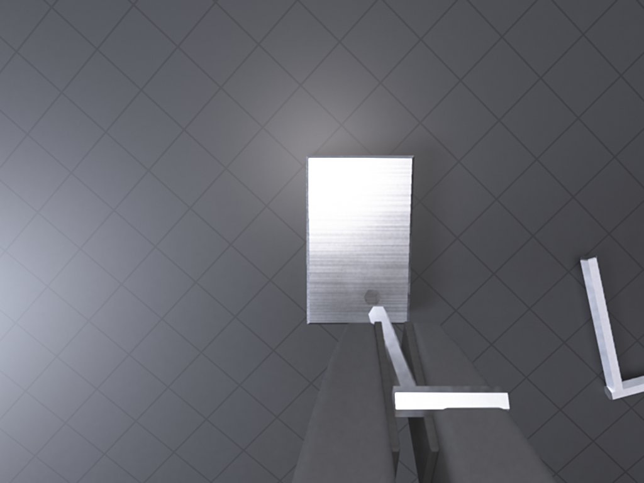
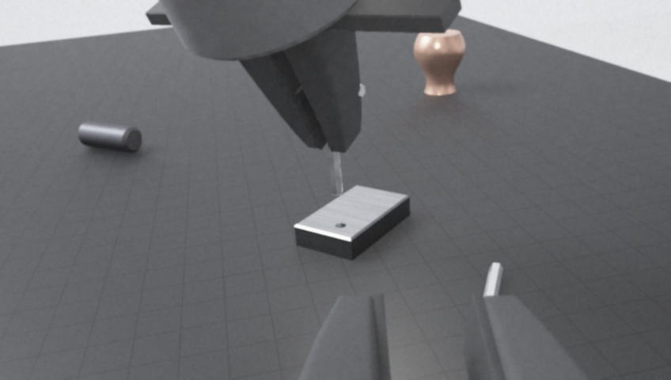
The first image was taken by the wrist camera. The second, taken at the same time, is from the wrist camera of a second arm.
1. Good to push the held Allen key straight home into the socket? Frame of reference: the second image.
Yes. It's lined up and straight, so slide it straight in.
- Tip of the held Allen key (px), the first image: (377, 313)
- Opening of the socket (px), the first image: (372, 297)
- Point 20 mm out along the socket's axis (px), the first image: (380, 320)
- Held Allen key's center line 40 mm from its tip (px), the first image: (403, 386)
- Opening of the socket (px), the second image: (340, 225)
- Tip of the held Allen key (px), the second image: (337, 193)
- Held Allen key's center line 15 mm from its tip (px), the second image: (334, 160)
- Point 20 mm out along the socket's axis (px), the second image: (336, 182)
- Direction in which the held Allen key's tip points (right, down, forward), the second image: [0.08, 0.92, 0.39]
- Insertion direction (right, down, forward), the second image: [0.08, 0.92, 0.39]
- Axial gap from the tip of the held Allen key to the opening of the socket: 14.9 mm
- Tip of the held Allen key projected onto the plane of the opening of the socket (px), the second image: (340, 225)
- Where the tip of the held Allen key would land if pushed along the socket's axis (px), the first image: (372, 297)
